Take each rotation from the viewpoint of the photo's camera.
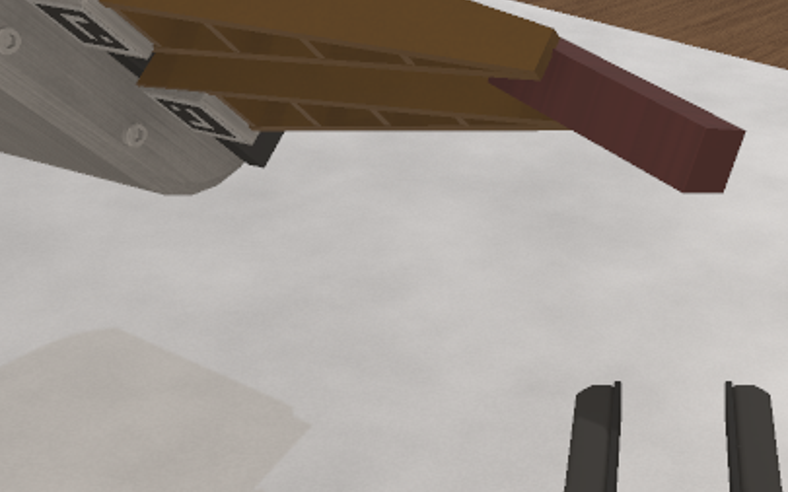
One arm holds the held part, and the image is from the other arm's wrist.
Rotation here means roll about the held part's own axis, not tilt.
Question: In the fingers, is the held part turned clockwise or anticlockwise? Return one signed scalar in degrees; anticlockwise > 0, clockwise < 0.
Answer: 32
